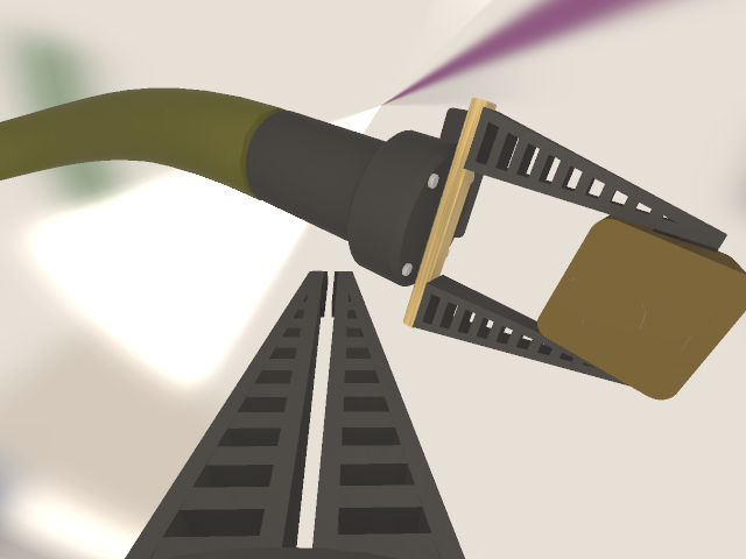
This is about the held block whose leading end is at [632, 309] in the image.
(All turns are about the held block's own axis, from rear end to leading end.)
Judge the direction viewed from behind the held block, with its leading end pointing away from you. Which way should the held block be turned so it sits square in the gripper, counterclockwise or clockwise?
clockwise
